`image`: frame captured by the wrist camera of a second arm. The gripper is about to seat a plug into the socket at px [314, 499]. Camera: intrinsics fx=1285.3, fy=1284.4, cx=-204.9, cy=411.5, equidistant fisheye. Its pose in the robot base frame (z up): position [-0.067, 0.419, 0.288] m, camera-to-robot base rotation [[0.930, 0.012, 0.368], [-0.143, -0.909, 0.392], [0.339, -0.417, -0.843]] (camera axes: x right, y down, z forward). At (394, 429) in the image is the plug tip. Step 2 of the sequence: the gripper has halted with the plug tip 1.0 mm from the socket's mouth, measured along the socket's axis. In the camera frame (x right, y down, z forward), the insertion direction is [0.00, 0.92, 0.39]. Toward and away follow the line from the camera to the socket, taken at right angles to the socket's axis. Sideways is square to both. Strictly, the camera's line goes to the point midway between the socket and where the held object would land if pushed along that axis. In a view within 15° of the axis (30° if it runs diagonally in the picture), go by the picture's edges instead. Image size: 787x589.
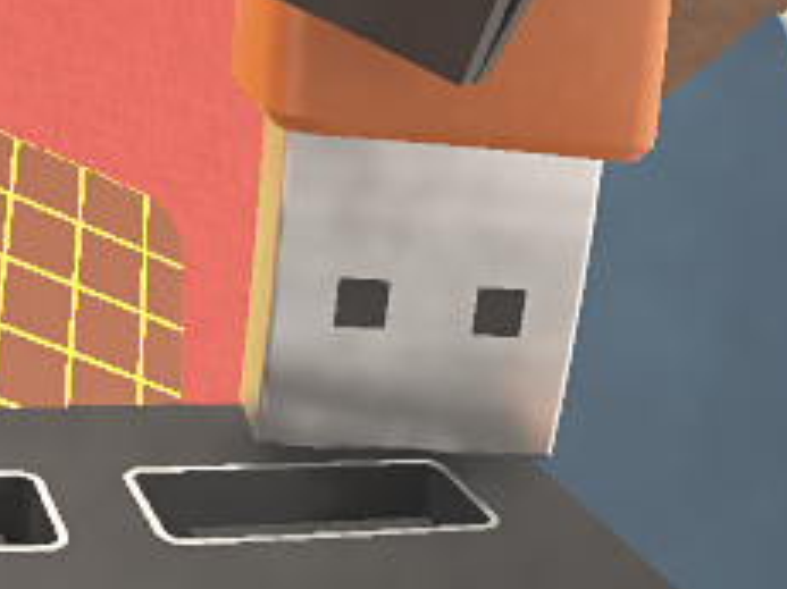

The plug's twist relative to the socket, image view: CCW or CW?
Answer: CW

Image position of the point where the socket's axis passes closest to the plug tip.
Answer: (319, 473)

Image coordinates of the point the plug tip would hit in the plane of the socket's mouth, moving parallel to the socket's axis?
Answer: (389, 453)

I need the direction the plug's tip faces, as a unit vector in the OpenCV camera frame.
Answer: [0.03, 0.92, 0.40]

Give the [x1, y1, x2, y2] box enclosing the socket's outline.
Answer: [128, 463, 496, 541]

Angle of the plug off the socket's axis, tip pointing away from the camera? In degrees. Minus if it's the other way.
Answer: 1

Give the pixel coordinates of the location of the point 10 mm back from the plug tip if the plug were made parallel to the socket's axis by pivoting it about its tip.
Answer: (433, 174)

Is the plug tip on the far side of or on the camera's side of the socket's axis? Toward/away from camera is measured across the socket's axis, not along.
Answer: far side

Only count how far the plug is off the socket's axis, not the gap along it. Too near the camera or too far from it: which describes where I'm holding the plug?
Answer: Too far from it.

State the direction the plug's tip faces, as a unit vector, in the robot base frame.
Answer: [0.18, -0.68, -0.71]

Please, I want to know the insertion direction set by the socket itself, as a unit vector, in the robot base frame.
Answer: [0.16, -0.68, -0.71]

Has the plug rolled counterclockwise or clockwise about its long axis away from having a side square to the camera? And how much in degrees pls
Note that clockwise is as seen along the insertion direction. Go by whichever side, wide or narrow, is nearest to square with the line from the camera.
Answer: 18° counterclockwise

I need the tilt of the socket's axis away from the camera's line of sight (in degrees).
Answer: 65

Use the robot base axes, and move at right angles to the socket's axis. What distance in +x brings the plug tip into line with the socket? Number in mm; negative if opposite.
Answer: -6

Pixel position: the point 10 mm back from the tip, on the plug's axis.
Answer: (429, 174)

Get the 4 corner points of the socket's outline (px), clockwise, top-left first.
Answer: (128, 473), (433, 463), (496, 524), (169, 541)
